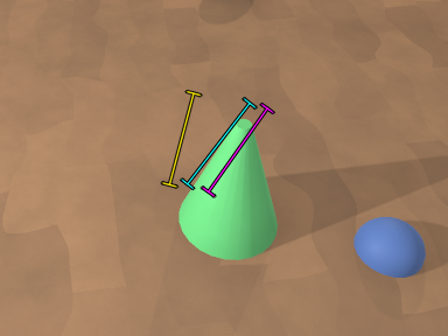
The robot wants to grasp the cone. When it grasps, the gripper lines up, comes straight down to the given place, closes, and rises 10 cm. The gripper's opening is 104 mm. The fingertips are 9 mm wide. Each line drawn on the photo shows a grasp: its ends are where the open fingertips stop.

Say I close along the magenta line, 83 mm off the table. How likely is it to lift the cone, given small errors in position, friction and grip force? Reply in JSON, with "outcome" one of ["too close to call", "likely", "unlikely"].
{"outcome": "likely"}
